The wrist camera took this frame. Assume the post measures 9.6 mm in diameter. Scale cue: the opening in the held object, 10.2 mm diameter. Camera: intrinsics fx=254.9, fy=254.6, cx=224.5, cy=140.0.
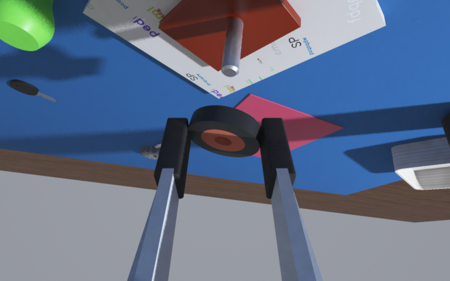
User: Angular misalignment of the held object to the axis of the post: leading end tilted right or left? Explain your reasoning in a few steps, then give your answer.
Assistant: Leading end at (227, 125)
10 mm back along its center line: (222, 141)
If it were straight, that would be at (225, 141)
The difference has a component of 2.5 px left
At about 1.82 px/mm, that's 2.5 / 1.82 = 1.4 mm
Its back end leans asin(1.4 / 10) = 8° that way, so its leading end points right
=> right
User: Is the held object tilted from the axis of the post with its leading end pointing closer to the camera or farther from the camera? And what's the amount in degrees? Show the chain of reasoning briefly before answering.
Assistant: If it were straight, the held object would be seen about 64° from end-on
It's seen about 61° from end-on
Its back end leans 64 - 61 = 3° closer to the camera, so its leading end points farther from the camera
=> 3° farther
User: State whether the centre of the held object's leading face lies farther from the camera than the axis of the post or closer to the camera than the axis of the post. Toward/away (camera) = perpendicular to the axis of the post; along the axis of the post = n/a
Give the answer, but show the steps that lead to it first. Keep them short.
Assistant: Leading end at (227, 125), post at (229, 73)
Gap along the axis ≈ 22.7 mm
Pushed straight on, it lands at (230, 91)
Its miss has a component of 18.2 px farther from the camera
Scale that way ≈ 1.04 px/mm
Offset = 18.2 / 1.04 = 17.5 mm
=> farther
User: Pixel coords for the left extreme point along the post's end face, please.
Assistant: (223, 72)
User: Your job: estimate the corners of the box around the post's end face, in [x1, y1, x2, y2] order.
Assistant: [223, 68, 236, 77]
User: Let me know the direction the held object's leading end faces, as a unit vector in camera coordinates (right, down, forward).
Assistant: [0.23, -0.87, 0.43]
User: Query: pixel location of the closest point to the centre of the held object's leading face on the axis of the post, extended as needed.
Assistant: (225, 110)
